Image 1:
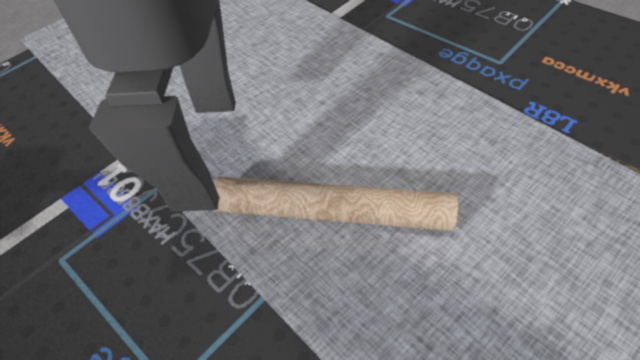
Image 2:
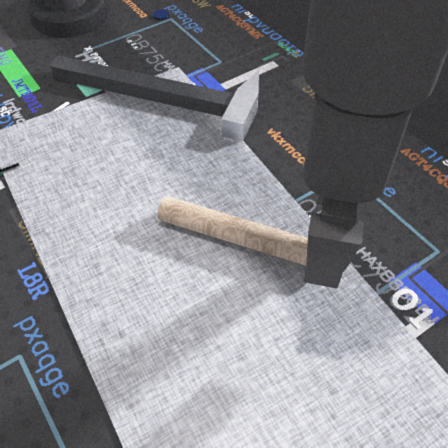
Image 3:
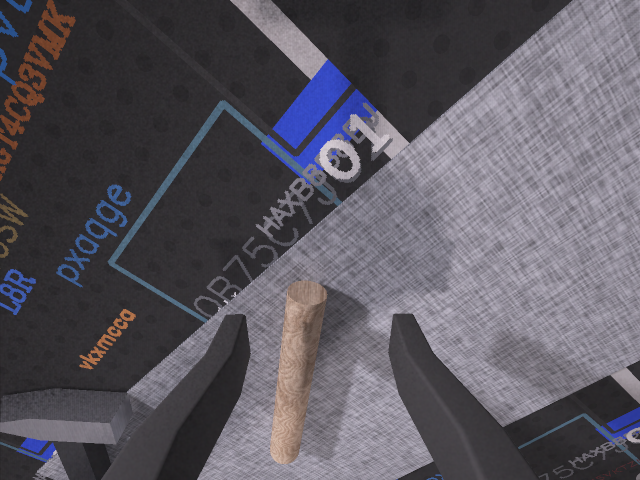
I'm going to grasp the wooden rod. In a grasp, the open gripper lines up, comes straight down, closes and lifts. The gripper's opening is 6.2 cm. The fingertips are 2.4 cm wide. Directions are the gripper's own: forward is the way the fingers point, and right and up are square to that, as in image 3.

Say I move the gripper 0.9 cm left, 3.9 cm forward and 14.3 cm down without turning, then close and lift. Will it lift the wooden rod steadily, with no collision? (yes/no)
yes
